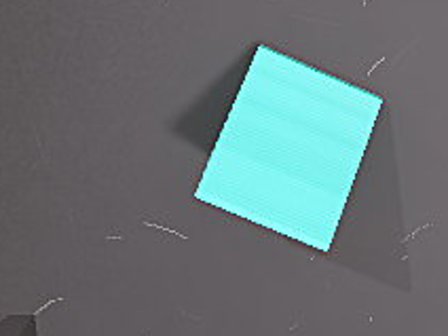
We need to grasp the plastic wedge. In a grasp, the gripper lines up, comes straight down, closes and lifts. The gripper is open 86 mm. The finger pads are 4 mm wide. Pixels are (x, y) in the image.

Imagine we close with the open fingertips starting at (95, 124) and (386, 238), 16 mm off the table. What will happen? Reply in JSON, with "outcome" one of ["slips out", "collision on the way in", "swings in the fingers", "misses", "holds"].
{"outcome": "holds"}
